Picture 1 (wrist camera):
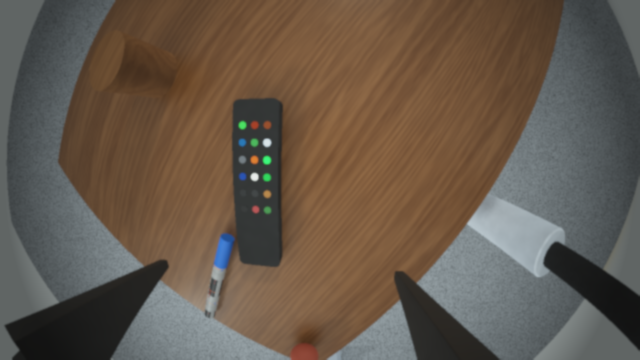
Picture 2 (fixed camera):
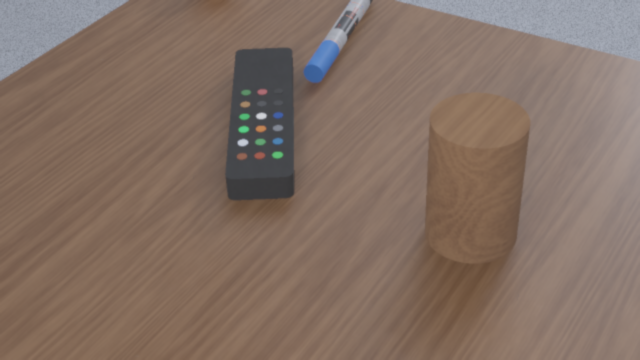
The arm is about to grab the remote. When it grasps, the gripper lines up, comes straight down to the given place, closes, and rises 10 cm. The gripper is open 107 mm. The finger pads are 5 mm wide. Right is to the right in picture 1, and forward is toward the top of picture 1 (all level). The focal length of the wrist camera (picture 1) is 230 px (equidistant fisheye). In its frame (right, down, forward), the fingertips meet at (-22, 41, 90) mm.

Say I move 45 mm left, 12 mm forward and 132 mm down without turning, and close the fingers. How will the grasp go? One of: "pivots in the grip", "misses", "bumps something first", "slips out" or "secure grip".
secure grip
